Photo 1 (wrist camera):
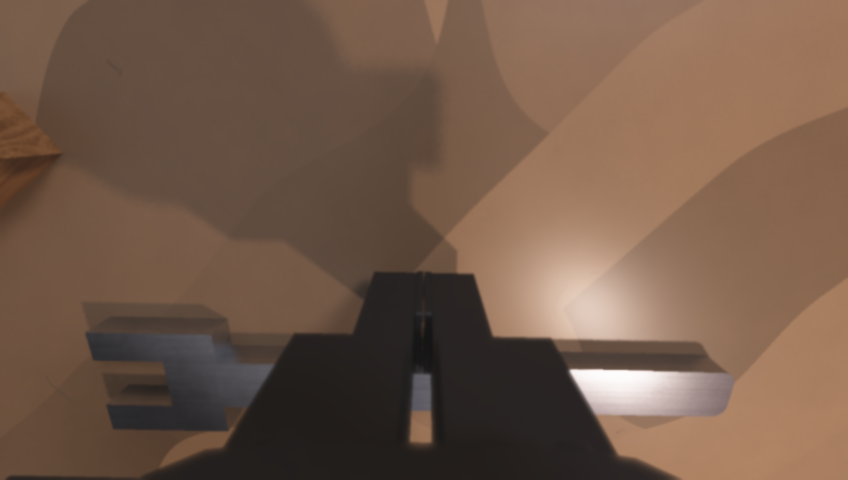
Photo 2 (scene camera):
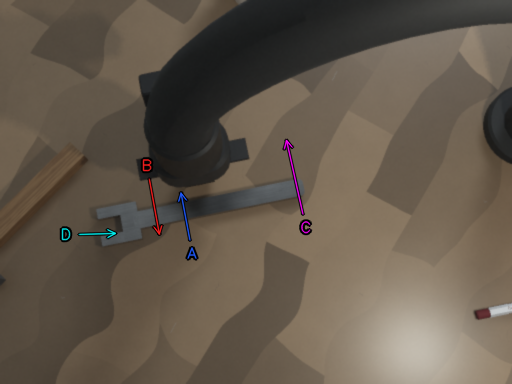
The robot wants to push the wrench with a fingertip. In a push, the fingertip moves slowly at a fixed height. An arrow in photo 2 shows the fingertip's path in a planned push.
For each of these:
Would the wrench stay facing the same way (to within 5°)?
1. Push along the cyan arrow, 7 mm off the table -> Yes
